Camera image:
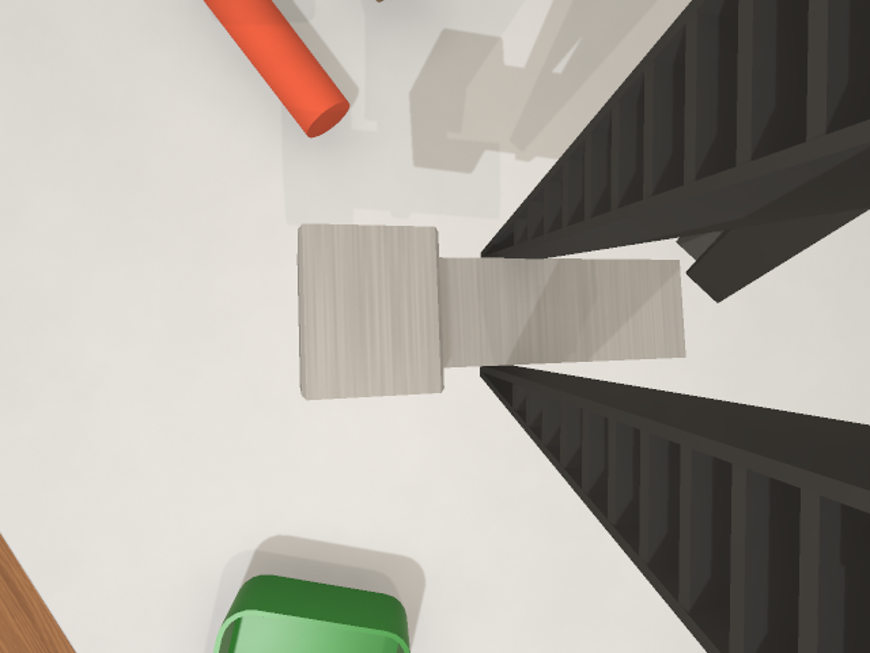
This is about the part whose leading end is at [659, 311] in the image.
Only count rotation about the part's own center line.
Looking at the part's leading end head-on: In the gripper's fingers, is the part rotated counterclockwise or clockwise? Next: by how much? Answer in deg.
5° clockwise
